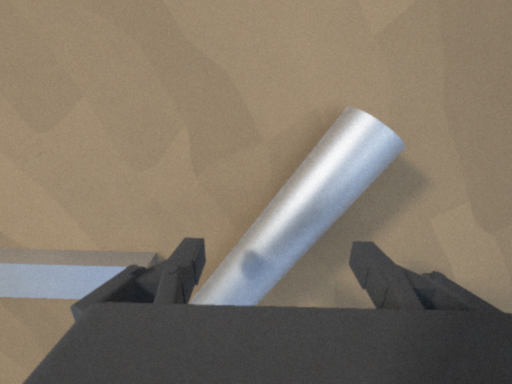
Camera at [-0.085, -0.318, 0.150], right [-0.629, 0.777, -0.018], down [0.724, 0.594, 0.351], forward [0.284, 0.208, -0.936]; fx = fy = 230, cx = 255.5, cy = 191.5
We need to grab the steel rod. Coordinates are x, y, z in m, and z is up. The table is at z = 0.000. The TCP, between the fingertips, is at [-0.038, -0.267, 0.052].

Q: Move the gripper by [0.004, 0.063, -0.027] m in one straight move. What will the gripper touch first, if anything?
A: The steel rod

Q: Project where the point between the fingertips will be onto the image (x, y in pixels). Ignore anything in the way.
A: [340, 281]

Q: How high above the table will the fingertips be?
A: 0.025 m

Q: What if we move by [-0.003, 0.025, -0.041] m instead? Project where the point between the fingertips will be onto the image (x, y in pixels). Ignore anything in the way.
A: [303, 232]

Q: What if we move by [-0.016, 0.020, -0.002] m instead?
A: [327, 250]

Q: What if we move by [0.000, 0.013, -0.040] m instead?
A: [288, 227]

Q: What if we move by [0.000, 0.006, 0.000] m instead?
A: [287, 258]

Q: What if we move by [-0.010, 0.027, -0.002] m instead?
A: [329, 264]

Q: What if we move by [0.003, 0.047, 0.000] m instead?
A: [339, 301]

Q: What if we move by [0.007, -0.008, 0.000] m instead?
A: [256, 251]
